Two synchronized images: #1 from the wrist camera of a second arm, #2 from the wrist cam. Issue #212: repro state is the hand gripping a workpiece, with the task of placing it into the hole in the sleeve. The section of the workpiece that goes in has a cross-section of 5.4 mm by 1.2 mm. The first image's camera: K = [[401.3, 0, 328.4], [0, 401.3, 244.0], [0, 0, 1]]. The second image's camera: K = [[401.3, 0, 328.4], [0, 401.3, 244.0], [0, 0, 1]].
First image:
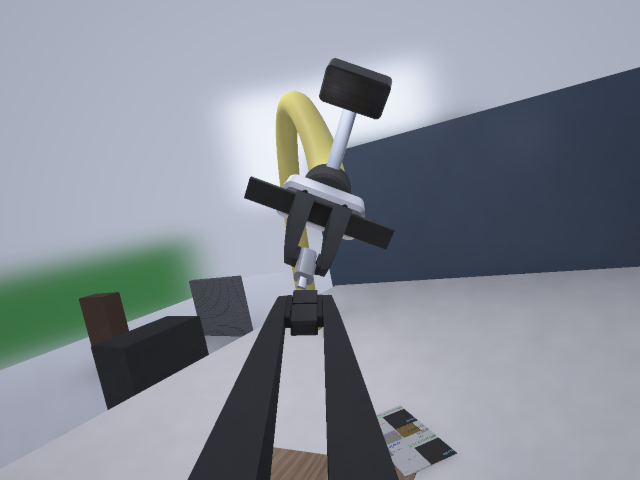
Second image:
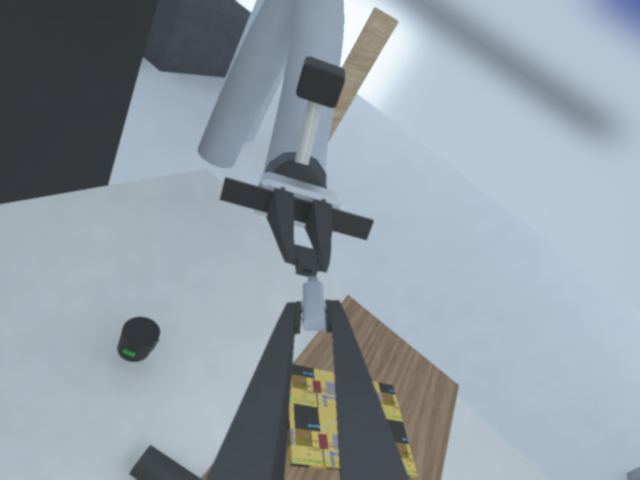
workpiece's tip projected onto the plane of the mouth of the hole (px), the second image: x=311, y=270
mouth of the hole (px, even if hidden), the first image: x=305, y=296

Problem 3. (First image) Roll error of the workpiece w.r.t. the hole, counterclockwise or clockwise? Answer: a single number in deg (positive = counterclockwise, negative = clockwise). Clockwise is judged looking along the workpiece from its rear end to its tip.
20

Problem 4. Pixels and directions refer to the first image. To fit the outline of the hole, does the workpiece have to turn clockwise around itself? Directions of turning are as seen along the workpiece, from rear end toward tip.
yes
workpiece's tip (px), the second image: x=312, y=277

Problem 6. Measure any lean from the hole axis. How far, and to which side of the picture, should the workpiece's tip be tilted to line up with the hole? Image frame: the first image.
3° to the right
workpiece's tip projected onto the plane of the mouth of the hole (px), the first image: x=300, y=295
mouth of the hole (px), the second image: x=307, y=270

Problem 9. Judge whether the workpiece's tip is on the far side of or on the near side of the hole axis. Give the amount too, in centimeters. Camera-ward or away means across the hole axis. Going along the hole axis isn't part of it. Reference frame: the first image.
near side, 0.03 cm
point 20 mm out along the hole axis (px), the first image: x=306, y=277
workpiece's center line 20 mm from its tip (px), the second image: x=313, y=295

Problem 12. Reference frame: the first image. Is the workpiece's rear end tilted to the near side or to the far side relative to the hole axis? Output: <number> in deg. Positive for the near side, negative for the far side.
-1
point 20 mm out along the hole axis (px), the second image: x=309, y=287
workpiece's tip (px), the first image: x=301, y=287
